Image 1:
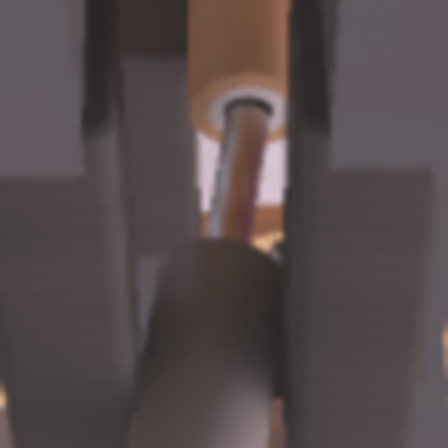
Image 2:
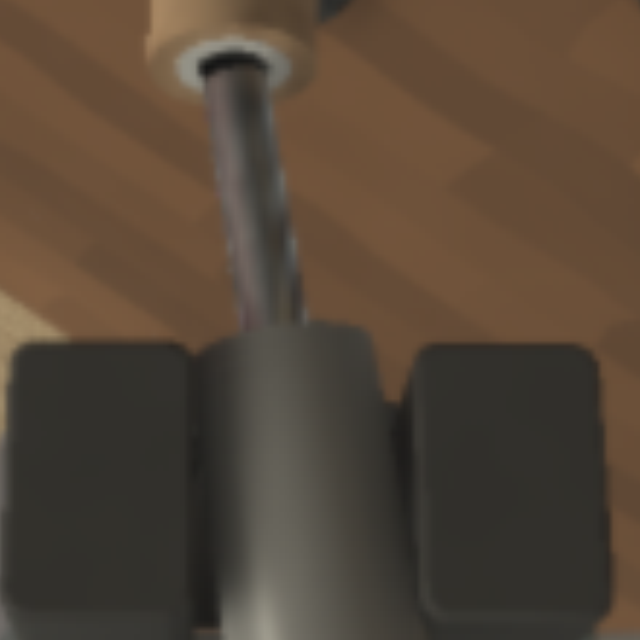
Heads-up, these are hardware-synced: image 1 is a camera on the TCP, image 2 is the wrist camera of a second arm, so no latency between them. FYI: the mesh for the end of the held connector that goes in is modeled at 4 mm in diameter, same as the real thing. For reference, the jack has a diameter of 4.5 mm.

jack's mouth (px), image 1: (248, 111)
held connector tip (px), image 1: (248, 115)
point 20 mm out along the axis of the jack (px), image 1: (255, 304)
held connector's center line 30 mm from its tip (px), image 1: (203, 397)
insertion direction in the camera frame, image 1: [-0.01, -0.88, 0.47]
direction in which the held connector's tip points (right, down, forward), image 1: [0.14, -0.84, 0.52]
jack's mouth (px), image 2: (233, 68)
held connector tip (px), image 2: (233, 73)
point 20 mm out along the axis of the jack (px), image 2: (233, 378)
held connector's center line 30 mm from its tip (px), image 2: (313, 566)
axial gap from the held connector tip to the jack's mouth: 0 mm
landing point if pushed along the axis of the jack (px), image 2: (233, 68)
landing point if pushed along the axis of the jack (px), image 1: (248, 111)
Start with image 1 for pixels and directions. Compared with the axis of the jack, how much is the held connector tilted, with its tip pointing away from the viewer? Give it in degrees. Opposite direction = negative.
+4
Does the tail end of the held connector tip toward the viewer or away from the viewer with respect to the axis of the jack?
toward
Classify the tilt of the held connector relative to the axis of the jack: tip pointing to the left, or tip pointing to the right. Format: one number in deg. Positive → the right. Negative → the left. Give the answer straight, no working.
+8
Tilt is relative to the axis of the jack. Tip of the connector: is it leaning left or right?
Right.
